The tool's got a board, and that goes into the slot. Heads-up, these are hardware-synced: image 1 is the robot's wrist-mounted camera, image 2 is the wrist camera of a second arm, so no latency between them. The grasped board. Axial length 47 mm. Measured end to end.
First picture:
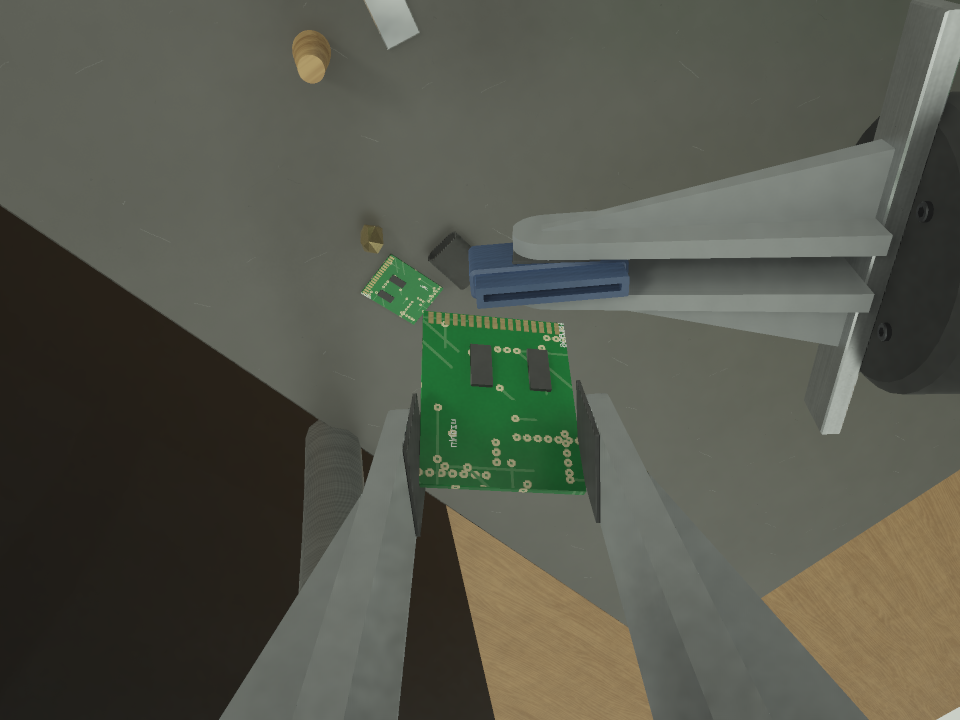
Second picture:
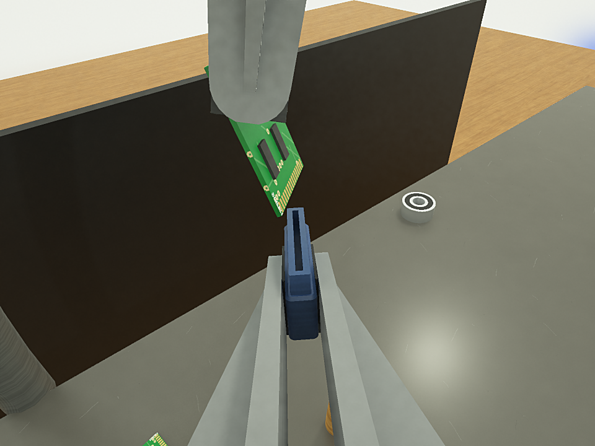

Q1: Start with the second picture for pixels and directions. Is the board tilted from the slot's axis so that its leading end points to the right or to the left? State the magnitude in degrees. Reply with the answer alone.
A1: right, 19°

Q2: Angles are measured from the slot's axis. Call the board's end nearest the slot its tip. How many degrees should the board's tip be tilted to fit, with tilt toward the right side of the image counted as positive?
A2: -19°

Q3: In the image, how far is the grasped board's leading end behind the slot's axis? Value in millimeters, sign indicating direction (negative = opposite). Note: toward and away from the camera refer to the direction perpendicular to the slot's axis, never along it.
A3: 15.9

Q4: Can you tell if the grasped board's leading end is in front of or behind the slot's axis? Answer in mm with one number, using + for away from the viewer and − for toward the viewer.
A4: 15.9

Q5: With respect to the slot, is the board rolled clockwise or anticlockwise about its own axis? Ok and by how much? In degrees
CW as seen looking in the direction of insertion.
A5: clockwise, 14°

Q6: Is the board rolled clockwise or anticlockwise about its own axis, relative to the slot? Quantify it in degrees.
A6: clockwise, 14°

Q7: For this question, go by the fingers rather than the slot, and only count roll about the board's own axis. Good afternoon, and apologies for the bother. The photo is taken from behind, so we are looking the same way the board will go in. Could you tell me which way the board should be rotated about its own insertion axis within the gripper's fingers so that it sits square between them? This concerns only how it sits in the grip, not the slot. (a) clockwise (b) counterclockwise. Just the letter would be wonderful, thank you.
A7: b

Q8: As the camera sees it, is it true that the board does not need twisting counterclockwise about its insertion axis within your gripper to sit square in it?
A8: No

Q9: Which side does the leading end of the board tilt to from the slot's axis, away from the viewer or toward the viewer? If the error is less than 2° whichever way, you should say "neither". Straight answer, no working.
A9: neither

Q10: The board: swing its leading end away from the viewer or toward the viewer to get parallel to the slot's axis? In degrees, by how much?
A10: away, 1°
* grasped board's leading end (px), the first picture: (494, 318)
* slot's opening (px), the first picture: (552, 292)
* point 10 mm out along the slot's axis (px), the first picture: (557, 312)
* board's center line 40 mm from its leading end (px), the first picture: (502, 461)
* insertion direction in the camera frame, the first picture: [-0.03, -0.57, 0.82]
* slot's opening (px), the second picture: (297, 236)
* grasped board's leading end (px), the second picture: (292, 189)
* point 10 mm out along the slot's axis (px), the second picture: (295, 209)
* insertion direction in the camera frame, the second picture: [0.06, 0.87, 0.49]
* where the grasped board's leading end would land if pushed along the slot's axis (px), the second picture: (293, 213)
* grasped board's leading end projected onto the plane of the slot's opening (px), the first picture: (492, 299)
